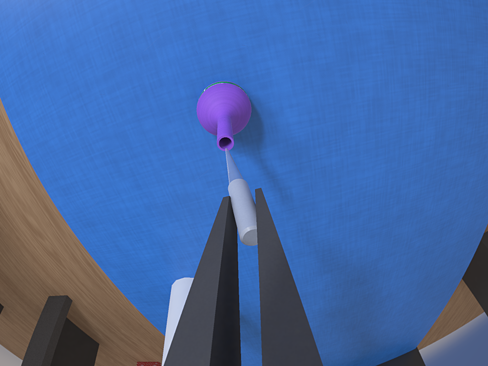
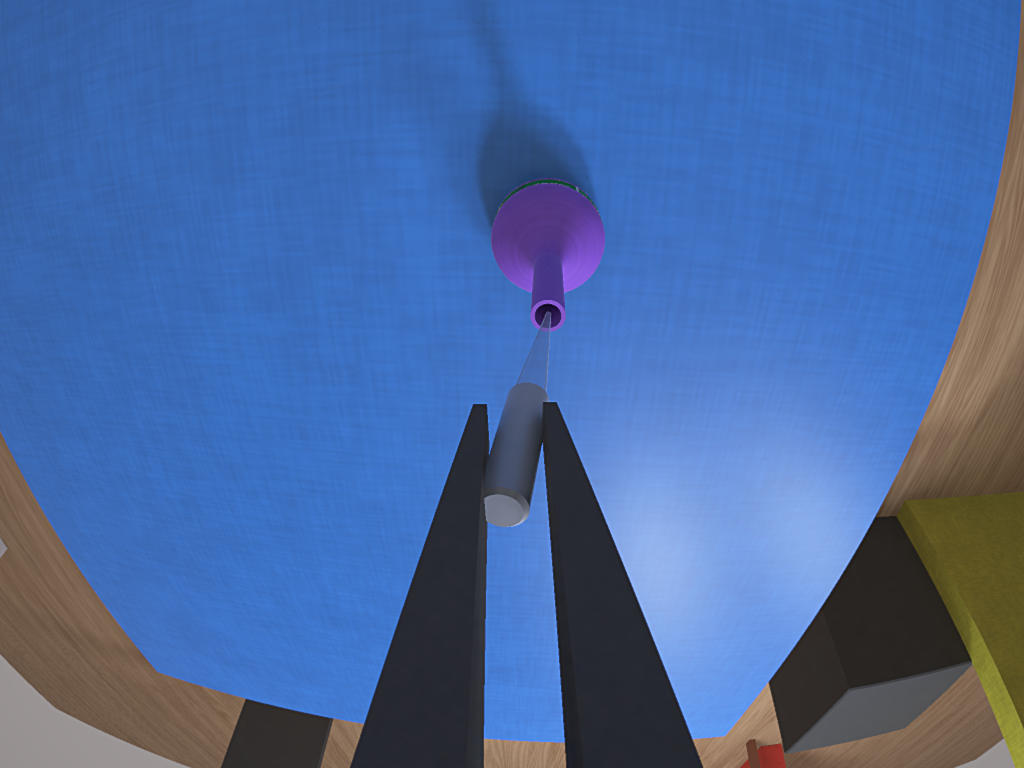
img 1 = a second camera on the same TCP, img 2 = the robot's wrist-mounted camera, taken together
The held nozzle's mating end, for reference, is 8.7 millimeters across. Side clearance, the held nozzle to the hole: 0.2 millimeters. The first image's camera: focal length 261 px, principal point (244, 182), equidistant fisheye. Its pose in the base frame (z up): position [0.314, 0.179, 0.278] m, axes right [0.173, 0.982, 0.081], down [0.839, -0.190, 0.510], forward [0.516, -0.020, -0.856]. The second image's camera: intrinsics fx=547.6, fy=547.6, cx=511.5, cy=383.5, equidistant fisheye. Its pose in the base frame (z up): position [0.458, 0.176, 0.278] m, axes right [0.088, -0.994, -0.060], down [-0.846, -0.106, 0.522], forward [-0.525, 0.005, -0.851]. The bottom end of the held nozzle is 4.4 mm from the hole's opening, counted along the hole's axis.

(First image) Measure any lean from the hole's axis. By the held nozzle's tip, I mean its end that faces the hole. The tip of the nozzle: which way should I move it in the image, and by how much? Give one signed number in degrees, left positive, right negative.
-5°
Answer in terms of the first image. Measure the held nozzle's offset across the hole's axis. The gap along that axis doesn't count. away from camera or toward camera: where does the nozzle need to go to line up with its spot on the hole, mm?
toward camera, 2.7 mm
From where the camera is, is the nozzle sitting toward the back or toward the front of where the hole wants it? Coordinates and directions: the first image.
back
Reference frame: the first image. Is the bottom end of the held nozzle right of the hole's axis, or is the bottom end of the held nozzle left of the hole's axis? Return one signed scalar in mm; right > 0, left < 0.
0.6
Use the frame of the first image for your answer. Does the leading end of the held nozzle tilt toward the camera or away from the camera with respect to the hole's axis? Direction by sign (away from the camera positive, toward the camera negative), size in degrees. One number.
1
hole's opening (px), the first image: (225, 143)
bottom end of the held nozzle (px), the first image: (226, 149)
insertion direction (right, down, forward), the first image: [-0.08, -0.51, 0.86]
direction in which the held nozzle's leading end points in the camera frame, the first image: [-0.17, -0.49, 0.86]
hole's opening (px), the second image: (548, 316)
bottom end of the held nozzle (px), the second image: (548, 314)
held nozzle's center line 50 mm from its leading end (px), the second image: (529, 394)
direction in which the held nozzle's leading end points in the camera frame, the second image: [0.15, -0.51, 0.84]
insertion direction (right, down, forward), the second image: [0.06, -0.52, 0.85]
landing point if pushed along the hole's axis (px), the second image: (548, 308)
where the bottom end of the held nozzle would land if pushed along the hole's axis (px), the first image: (226, 146)
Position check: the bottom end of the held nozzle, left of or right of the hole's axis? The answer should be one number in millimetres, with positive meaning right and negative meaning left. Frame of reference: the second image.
0.2
